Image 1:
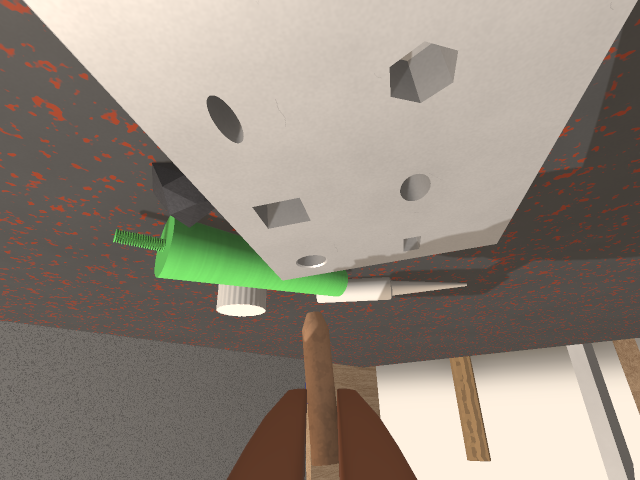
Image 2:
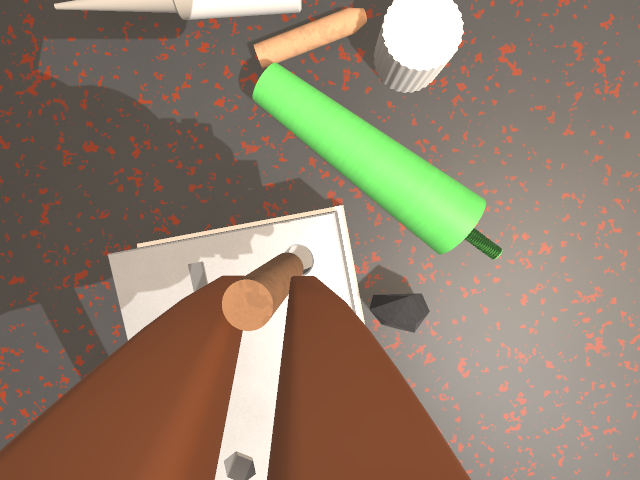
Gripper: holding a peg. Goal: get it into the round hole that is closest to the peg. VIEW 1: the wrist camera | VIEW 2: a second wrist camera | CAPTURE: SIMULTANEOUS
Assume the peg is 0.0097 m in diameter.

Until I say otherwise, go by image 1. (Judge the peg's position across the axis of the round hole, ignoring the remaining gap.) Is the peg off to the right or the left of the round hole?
It's off to the left.
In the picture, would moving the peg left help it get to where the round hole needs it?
No
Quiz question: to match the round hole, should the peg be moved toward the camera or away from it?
Toward it
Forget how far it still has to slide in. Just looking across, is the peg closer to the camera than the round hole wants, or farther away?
farther away
